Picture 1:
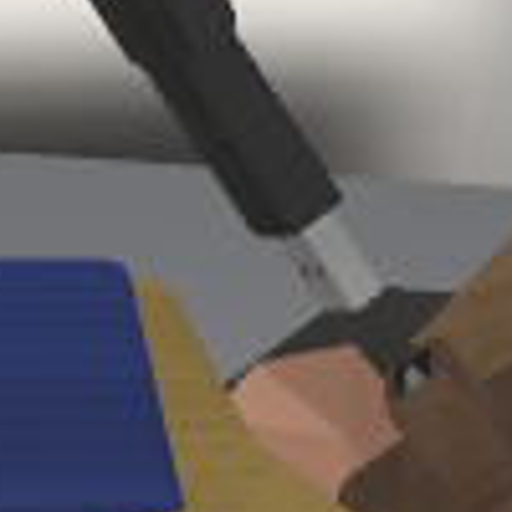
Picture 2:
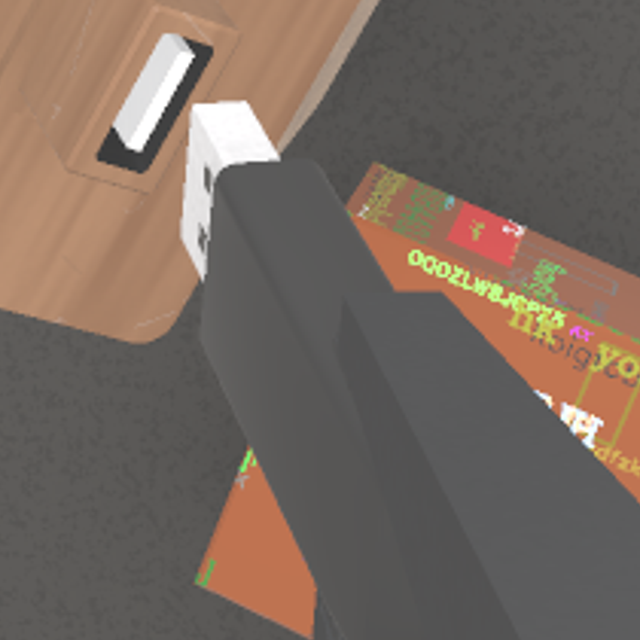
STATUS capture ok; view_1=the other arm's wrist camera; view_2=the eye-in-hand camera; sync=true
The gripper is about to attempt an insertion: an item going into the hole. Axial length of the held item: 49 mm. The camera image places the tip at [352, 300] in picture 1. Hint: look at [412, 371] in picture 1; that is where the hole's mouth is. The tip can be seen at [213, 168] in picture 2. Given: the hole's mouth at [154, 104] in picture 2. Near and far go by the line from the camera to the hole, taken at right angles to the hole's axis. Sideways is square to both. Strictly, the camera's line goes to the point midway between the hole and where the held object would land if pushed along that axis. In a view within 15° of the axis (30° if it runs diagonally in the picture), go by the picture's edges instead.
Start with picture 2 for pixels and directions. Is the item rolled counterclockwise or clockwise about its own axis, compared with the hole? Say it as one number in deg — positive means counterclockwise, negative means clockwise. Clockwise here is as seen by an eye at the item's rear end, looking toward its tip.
24
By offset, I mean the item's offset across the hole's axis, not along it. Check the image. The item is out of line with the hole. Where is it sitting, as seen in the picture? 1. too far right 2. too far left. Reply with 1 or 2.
1
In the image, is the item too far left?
No
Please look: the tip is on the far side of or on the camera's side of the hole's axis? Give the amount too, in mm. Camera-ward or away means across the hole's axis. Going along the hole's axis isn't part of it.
camera's side, 0.8 mm
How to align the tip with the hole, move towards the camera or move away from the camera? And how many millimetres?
away, 0.8 mm
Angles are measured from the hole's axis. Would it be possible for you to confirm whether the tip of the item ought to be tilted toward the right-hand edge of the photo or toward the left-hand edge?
It ought to be tilted toward the left-hand edge.
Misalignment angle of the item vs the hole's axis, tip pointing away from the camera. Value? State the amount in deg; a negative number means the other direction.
5
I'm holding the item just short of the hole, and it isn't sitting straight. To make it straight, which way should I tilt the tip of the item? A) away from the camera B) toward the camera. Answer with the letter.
B
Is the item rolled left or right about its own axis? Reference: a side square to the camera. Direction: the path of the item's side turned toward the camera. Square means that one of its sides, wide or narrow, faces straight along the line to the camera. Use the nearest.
right
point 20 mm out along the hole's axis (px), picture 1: [310, 245]
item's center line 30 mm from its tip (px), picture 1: [216, 95]
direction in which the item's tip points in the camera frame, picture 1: [0.56, 0.82, 0.10]
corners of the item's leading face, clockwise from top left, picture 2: [190, 102], [247, 99], [234, 232], [179, 237]
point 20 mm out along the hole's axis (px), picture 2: [244, 242]
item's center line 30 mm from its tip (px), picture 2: [335, 396]
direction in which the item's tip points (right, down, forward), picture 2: [-0.20, -0.39, 0.90]
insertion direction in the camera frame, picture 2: [-0.28, -0.43, 0.86]
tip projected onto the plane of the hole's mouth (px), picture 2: [161, 90]
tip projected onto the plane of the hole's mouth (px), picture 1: [413, 374]
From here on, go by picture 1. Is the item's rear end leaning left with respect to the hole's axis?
no
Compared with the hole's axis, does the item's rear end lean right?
yes
